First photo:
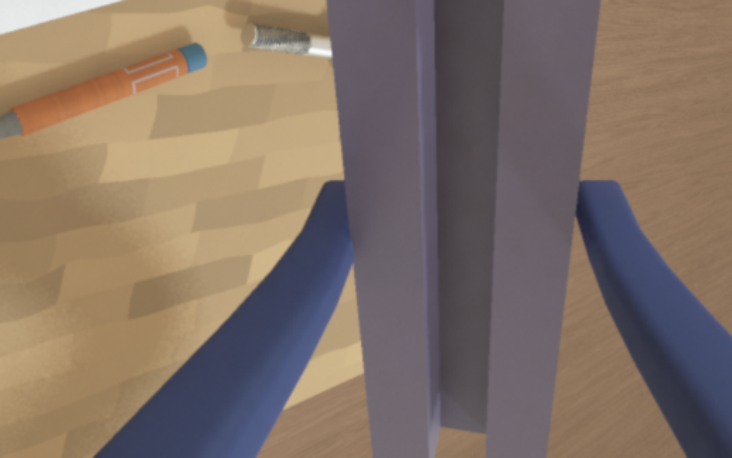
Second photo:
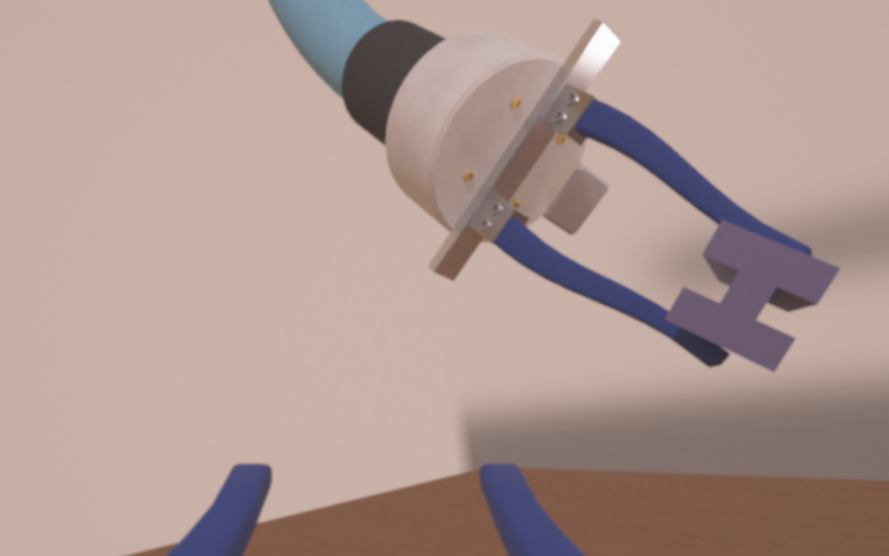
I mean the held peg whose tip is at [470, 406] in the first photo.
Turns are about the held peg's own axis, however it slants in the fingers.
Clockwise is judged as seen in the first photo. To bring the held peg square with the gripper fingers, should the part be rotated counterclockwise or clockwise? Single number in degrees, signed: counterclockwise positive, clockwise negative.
+9
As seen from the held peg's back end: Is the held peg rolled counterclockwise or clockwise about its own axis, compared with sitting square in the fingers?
clockwise
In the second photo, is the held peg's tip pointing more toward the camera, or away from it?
toward
